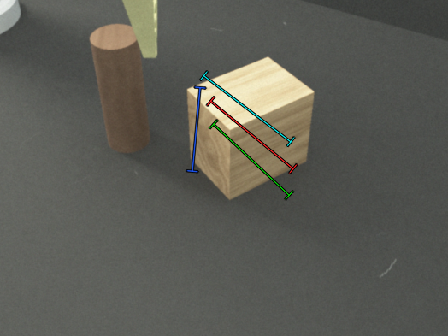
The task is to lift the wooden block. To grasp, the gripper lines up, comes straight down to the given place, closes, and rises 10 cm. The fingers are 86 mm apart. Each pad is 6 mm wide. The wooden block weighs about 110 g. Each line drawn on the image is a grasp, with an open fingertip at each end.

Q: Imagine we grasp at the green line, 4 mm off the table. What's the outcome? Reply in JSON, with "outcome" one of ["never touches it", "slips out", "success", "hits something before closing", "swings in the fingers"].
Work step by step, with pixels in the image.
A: Open fingertips: [213, 124] and [289, 195]
Way in: clear.
The fingers overlap it by 55 mm from their tips.
Width at the pads: 46 mm
Once gripped, the pads press on it head-on.
Weight: about 110 g
Center of mass: [249, 127], 1 mm horizontally from the middle of where it's gripped
The pads can hold that.
Answer: {"outcome": "success"}
